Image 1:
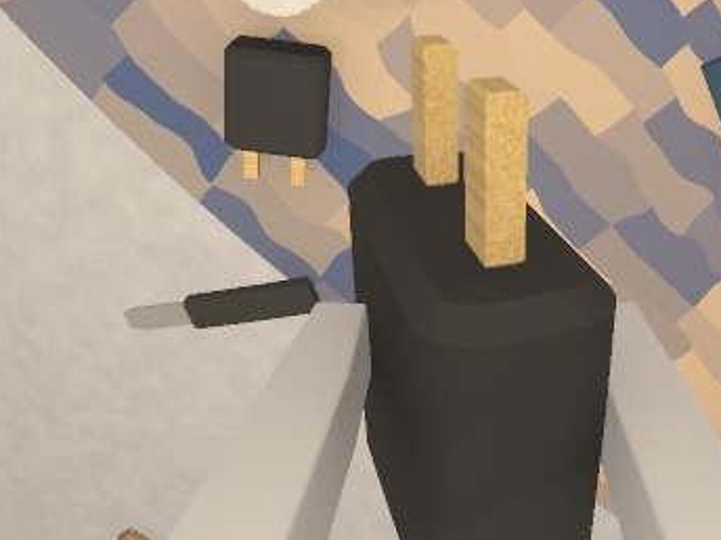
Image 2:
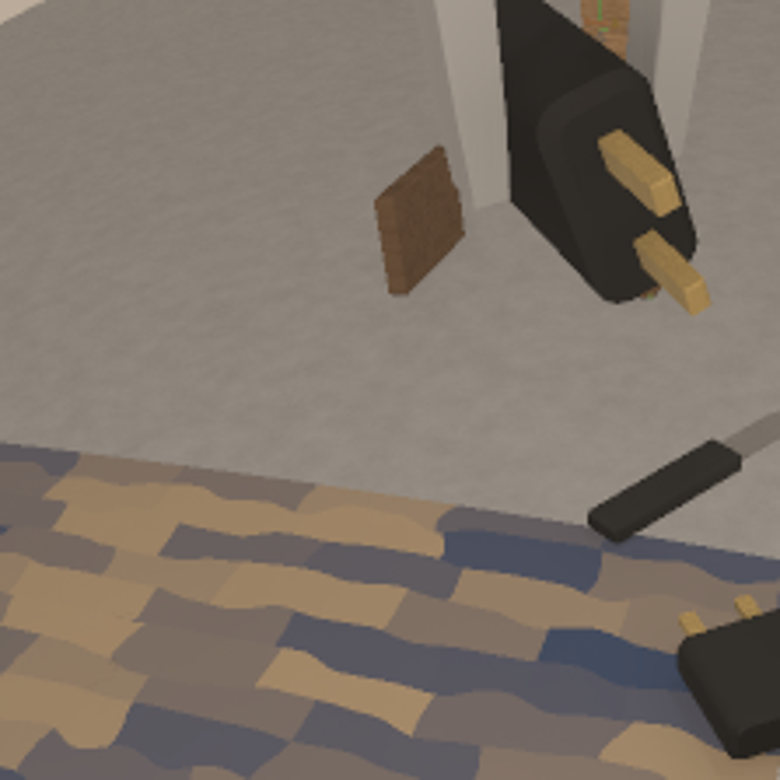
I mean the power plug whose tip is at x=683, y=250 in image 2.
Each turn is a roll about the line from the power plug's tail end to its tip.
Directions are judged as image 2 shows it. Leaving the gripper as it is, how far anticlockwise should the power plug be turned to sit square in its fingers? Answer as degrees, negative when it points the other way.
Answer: -18
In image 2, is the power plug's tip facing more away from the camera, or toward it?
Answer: toward
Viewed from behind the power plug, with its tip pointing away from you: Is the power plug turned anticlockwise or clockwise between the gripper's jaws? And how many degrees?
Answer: 18 degrees clockwise
